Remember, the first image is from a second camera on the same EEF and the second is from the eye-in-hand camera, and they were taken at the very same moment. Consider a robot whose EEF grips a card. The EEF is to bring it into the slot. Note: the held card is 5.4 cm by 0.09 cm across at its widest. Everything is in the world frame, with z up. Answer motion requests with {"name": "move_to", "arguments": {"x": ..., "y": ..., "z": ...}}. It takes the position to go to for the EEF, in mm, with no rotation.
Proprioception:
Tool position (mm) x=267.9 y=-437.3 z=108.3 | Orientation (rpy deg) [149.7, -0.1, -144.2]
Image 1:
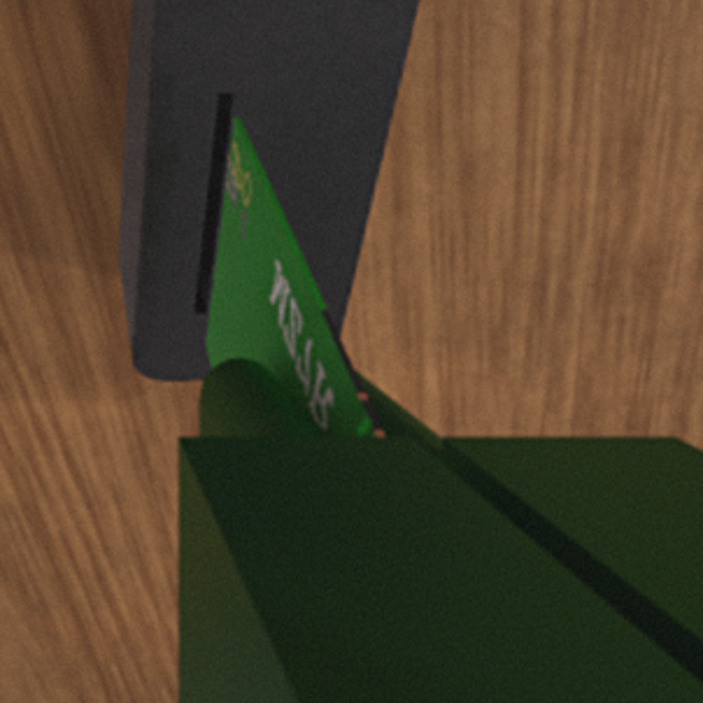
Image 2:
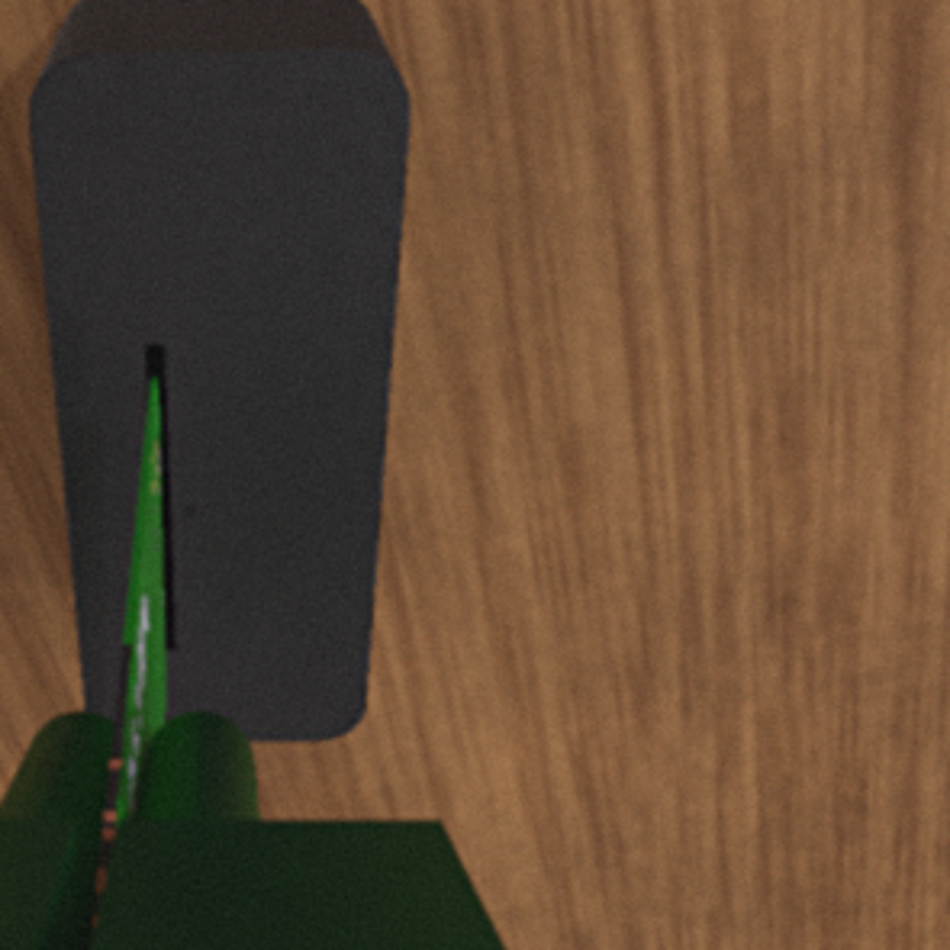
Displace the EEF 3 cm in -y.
{"name": "move_to", "arguments": {"x": 267.9, "y": -467.3, "z": 108.3}}

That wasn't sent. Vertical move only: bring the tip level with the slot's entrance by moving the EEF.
{"name": "move_to", "arguments": {"x": 267.9, "y": -437.3, "z": 99.2}}
